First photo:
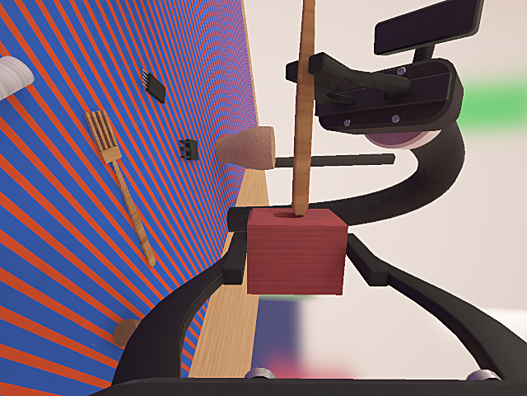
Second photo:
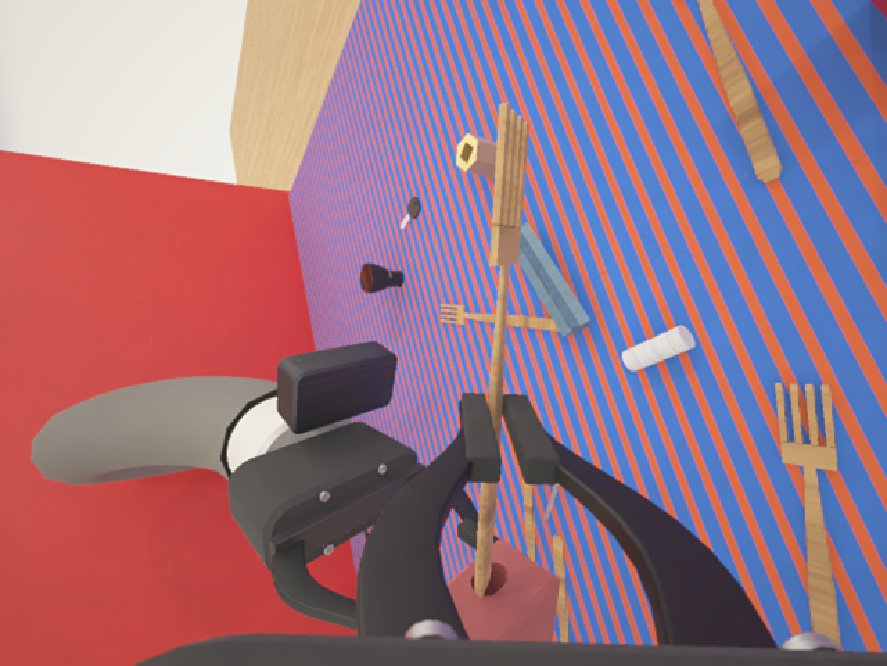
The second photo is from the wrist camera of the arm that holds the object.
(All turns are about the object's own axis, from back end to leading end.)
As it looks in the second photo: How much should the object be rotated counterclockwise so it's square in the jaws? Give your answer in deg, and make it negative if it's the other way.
+28
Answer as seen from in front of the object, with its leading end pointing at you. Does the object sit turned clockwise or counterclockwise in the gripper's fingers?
counterclockwise
